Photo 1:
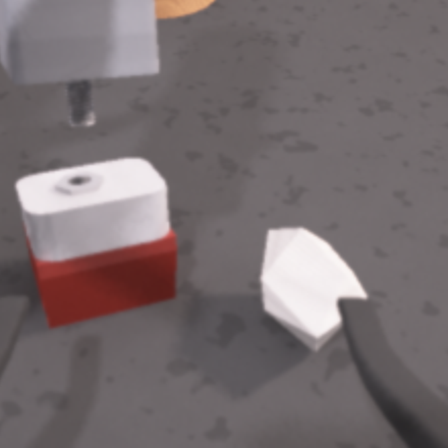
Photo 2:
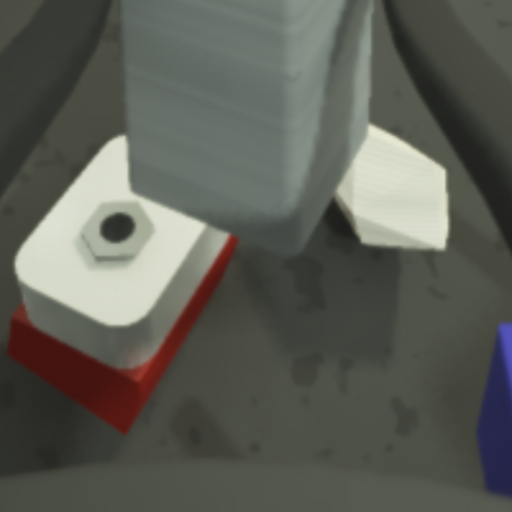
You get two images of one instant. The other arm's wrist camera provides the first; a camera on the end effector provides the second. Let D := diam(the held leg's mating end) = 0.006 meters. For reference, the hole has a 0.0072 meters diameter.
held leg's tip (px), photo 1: [82, 123]
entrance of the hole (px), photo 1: [79, 180]
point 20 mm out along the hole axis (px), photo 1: [68, 112]
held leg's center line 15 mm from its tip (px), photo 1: [75, 54]
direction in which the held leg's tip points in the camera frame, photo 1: [0.01, 0.87, 0.50]
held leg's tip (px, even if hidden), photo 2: [252, 210]
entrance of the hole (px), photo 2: [117, 227]
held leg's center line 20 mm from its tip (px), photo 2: [251, 125]
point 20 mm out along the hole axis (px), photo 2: [107, 161]
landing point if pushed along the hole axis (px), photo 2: [254, 299]
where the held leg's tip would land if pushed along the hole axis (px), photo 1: [97, 225]
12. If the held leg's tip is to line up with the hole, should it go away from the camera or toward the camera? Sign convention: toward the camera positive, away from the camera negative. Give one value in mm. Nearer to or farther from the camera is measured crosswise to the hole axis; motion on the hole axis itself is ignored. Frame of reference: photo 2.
-19.7
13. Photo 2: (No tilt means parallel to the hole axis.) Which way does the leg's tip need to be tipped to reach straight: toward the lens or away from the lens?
Away from the lens, by 3°.
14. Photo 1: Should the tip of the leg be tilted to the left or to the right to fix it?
The tip should be tilted to the right.
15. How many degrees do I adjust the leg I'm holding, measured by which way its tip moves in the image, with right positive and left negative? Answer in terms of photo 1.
3°
